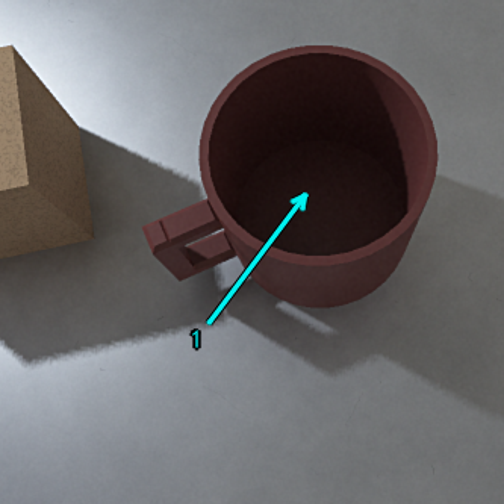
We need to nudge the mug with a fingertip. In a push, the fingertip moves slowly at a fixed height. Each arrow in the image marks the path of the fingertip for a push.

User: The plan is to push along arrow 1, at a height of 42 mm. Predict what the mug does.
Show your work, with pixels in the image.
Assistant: The push goes from [209, 322] to [305, 195].
In the image, it goes mostly up.
The center of mass is at [307, 201]. Projected to the push's height, it's at [307, 193].
The push's line passes through the center of mass.
Pushing up, through the center of mass, slides it with almost no turn.
Answer: It slides along with almost no turn.
